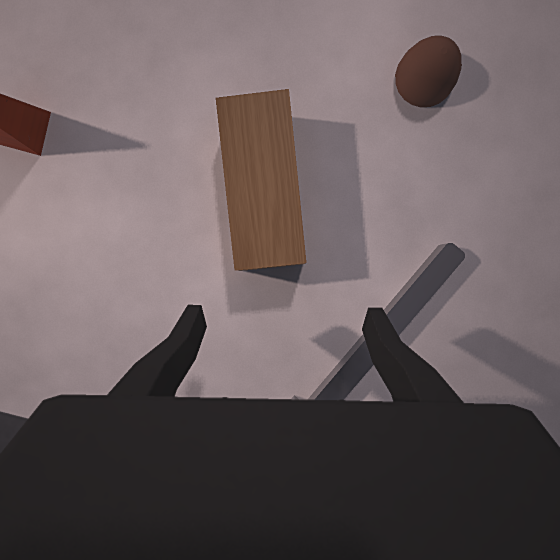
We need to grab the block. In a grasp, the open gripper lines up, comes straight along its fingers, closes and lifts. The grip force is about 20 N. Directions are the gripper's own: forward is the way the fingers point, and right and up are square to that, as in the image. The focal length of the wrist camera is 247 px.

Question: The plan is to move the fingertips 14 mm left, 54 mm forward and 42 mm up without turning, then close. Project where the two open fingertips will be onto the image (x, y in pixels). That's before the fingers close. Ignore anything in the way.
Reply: [192, 200] and [332, 201]

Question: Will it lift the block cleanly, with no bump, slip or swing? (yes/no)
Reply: yes

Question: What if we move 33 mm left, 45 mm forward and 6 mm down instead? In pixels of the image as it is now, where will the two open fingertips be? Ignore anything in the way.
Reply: [175, 274] and [298, 276]
